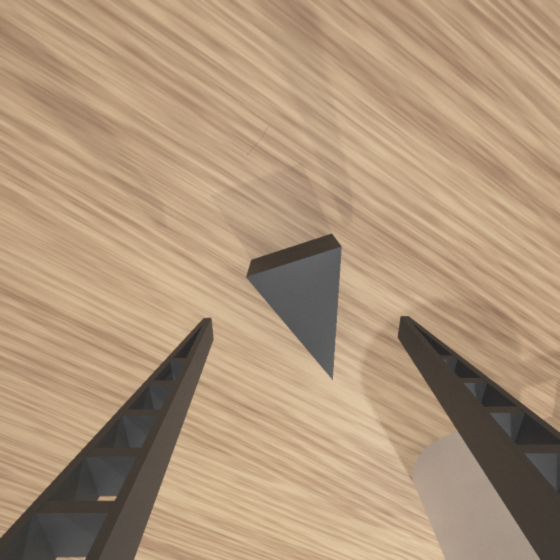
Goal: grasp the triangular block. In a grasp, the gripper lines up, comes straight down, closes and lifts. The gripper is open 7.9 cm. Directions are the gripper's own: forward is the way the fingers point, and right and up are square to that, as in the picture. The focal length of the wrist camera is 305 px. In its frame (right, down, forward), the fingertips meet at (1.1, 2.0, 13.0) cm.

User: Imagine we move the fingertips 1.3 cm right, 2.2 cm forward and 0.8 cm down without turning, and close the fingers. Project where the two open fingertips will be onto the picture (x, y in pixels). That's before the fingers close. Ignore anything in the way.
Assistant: (249, 319) and (407, 317)

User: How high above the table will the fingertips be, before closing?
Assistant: 1.2 cm

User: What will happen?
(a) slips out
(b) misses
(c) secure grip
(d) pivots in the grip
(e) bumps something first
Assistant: c
